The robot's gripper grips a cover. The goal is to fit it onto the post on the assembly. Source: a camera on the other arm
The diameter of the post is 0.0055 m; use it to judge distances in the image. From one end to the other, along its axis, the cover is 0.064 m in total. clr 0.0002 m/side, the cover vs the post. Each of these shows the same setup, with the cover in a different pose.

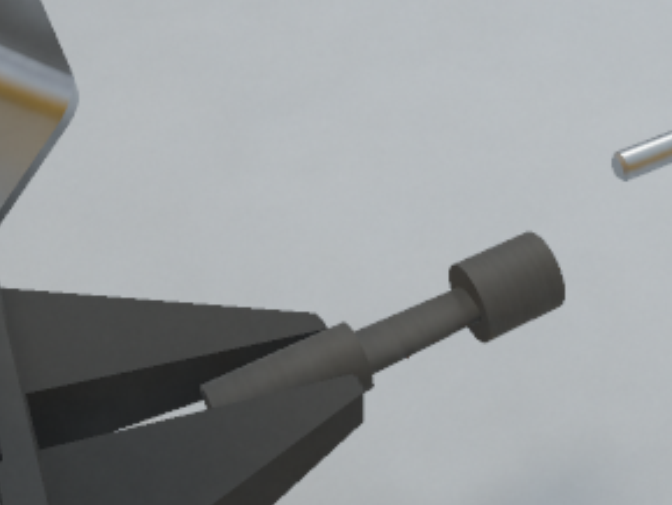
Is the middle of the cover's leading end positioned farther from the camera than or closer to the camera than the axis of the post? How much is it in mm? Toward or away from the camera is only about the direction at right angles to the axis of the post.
32 mm farther
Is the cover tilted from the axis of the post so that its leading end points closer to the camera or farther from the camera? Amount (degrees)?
1.9° farther
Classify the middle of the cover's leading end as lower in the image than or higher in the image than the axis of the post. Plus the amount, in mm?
12 mm lower
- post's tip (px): [617, 168]

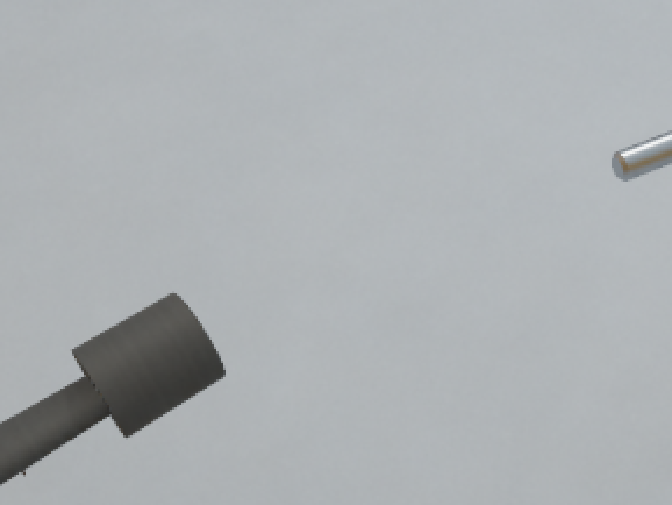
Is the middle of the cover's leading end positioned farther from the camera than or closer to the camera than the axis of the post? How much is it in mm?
21 mm farther
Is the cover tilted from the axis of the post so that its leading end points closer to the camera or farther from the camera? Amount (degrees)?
3.9° farther
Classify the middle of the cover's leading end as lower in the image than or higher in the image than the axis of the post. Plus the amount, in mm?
1 mm lower
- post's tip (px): [617, 168]

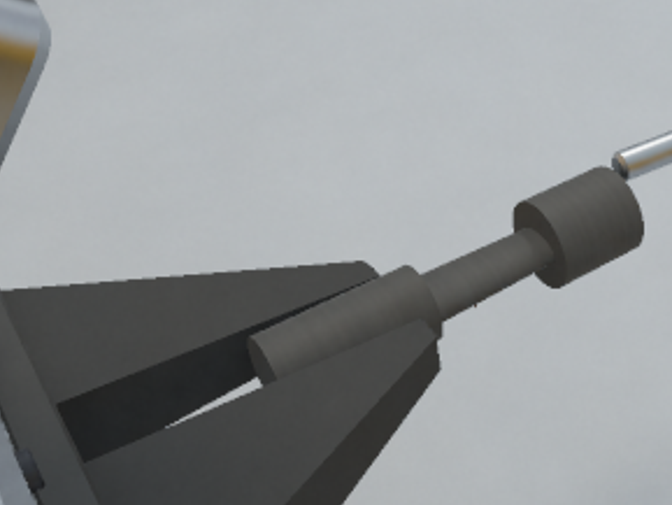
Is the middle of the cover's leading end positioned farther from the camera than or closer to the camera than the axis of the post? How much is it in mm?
4 mm farther
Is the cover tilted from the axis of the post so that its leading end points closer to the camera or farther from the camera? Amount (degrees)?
4.9° farther
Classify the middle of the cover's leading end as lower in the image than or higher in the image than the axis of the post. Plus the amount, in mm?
6 mm lower
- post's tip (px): [617, 168]

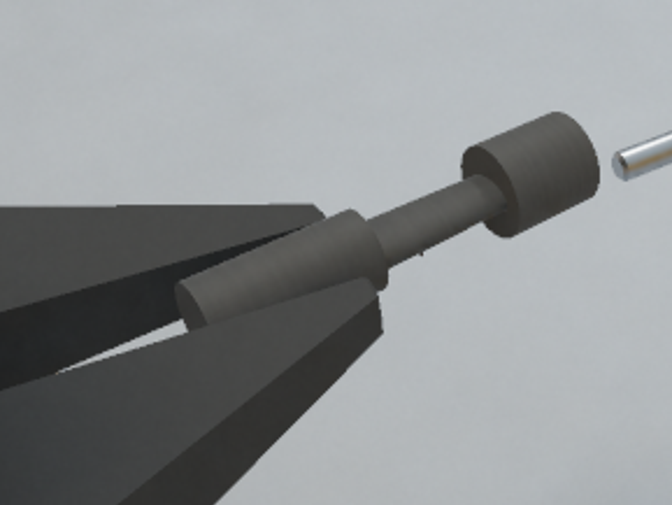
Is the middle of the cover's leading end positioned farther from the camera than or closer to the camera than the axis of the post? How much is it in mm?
2 mm closer
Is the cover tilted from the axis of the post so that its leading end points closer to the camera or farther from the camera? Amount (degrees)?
8.6° farther
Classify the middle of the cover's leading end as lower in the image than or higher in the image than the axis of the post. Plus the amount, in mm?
5 mm higher
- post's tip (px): [617, 168]

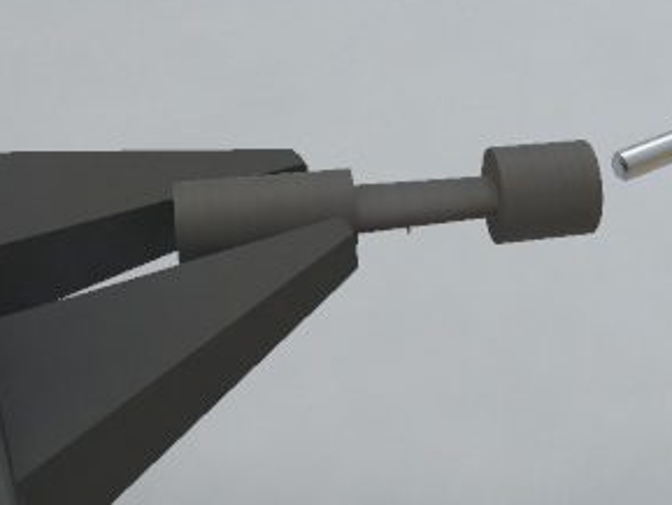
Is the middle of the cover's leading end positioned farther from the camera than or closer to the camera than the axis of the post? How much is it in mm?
1 mm closer
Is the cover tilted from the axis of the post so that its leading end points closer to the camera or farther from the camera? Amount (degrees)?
5.3° closer
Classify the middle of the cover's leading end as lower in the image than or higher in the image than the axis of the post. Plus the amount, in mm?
1 mm lower
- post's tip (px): [617, 168]

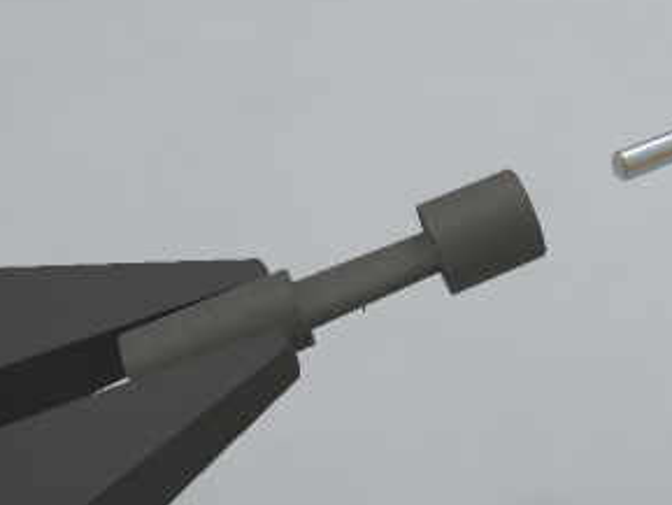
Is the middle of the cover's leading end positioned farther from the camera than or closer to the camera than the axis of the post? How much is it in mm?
3 mm farther
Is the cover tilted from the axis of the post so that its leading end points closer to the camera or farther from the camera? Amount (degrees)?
10.6° closer
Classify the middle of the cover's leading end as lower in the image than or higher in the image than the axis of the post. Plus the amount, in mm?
1 mm lower
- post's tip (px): [617, 168]

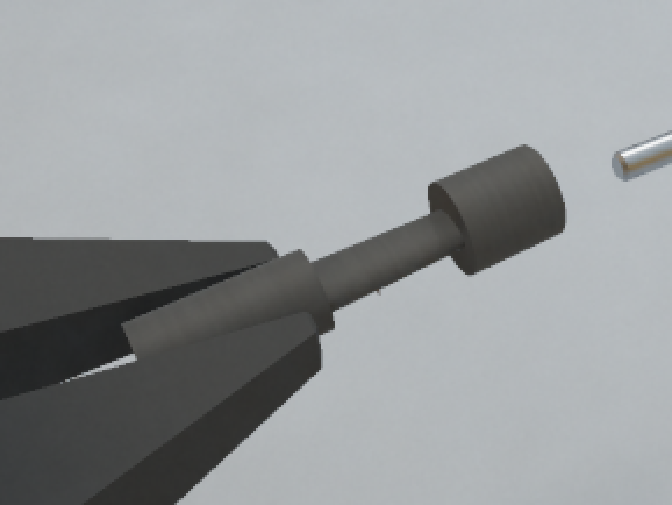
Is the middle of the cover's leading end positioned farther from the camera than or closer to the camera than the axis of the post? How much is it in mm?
3 mm closer
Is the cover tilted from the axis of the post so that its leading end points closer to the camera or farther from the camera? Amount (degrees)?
0.1° farther
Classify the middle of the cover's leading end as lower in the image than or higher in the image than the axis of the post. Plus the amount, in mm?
1 mm higher
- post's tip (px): [617, 168]

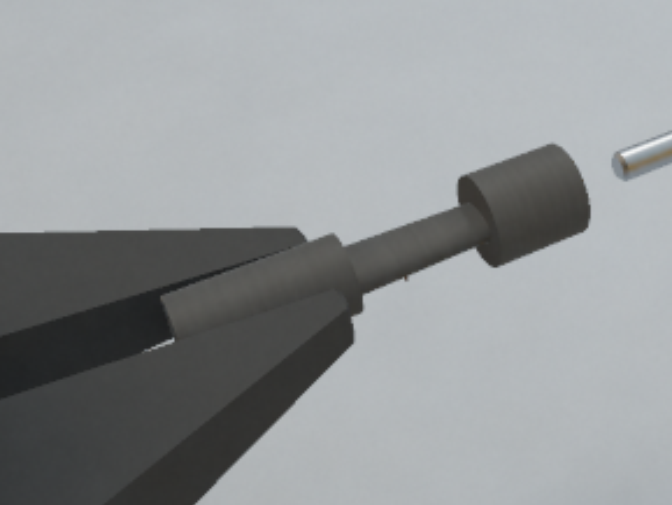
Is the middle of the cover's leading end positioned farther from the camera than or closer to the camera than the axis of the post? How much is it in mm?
0 mm
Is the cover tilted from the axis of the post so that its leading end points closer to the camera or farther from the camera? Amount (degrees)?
0.0°
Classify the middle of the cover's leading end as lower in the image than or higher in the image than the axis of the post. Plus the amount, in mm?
0 mm
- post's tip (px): [617, 168]
